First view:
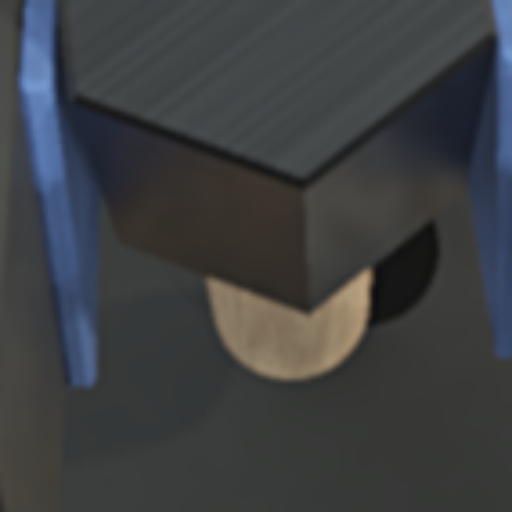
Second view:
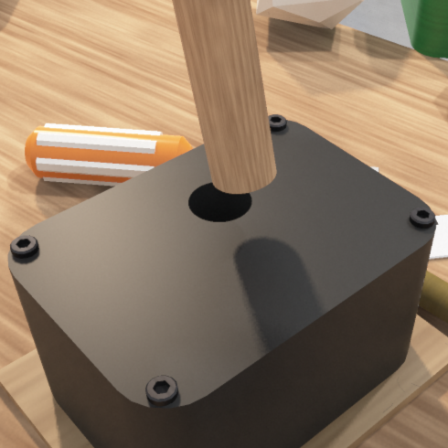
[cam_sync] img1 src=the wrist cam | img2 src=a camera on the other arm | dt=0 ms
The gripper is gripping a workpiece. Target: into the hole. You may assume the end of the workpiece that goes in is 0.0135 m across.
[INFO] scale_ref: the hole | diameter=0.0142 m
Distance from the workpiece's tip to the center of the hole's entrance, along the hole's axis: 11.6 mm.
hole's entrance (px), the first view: (363, 249)
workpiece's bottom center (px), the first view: (290, 301)
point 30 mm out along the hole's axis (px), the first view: (335, 212)
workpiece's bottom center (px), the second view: (244, 175)
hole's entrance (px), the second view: (220, 201)
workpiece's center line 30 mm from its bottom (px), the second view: (217, 34)
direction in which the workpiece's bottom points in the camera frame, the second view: [0.12, 0.76, 0.64]
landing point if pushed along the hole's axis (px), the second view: (245, 217)
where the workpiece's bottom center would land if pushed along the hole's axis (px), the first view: (303, 310)

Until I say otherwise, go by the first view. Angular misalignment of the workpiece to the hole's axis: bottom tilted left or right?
left

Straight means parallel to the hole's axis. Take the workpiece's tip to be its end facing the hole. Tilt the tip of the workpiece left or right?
Right

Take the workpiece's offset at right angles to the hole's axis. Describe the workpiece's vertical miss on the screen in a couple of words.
Too far down

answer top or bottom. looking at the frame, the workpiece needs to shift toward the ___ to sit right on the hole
top

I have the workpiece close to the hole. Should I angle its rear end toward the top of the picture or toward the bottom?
Bottom

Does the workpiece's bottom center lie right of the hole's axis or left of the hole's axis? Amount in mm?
left, 6 mm

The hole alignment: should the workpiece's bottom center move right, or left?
right

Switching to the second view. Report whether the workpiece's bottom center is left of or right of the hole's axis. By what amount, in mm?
right, 5 mm

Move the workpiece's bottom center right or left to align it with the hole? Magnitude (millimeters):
left, 5 mm
